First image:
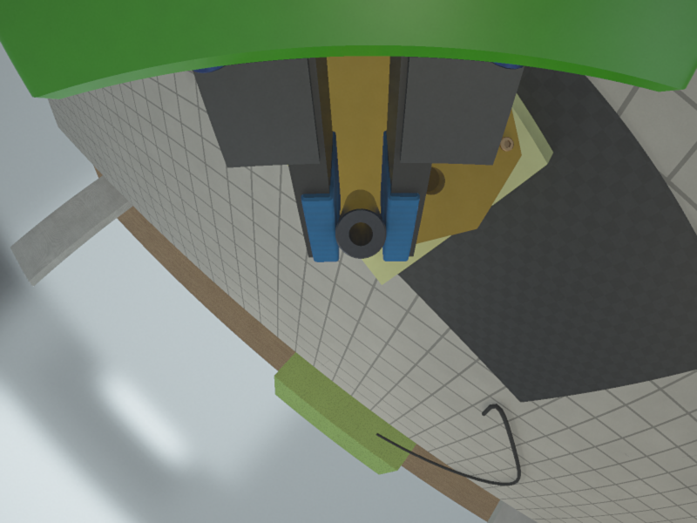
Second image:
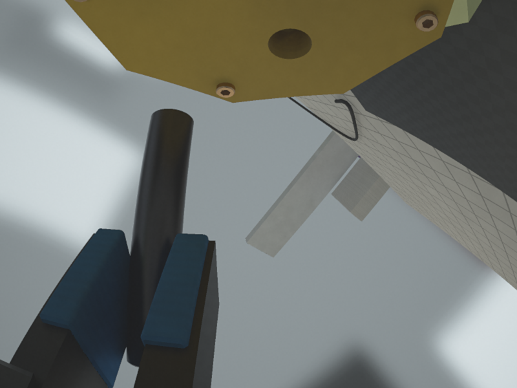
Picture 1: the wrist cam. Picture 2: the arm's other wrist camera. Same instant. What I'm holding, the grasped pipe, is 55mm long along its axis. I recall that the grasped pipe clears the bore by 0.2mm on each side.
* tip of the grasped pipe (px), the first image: (360, 204)
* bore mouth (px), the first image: (431, 181)
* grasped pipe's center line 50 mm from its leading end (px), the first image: (360, 230)
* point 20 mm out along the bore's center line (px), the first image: (441, 185)
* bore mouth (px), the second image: (290, 44)
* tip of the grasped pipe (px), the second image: (172, 120)
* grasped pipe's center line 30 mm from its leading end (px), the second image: (156, 245)
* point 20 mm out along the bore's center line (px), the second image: (293, 107)
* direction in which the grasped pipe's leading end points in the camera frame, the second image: [0.01, -0.95, 0.31]
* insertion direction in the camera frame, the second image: [0.02, -0.96, 0.29]
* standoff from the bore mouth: 19.9 mm
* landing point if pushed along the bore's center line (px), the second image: (183, 60)
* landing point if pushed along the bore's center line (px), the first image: (360, 198)
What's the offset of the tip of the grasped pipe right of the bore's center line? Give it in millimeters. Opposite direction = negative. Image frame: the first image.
-28.3
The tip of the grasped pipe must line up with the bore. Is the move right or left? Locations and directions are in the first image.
right
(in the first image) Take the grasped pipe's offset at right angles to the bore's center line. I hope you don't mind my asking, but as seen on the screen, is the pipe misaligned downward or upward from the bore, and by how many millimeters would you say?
Downward, 7.3 mm
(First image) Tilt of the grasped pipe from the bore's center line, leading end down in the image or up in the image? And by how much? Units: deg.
down, 1°
